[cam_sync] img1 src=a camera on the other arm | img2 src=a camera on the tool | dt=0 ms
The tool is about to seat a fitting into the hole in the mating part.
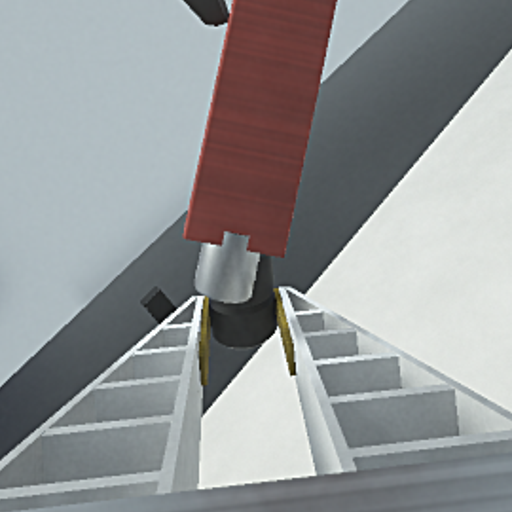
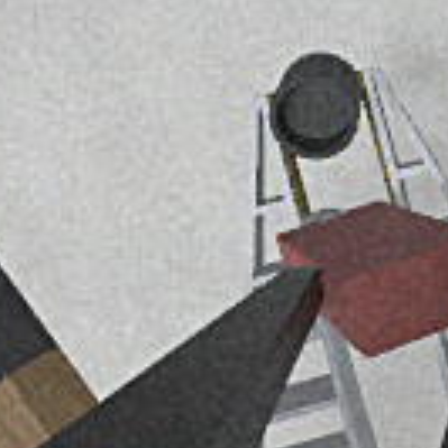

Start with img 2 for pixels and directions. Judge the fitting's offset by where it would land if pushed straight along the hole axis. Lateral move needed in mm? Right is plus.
-8 mm
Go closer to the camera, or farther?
Closer.
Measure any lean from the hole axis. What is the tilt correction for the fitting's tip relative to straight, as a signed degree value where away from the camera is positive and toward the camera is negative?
-16°
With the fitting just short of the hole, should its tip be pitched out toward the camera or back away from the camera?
Out toward the camera
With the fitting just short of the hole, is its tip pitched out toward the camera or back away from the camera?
Back away from the camera
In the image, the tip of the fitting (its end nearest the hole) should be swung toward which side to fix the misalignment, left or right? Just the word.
right
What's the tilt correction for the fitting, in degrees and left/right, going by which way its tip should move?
10° right
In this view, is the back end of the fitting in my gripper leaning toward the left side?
No
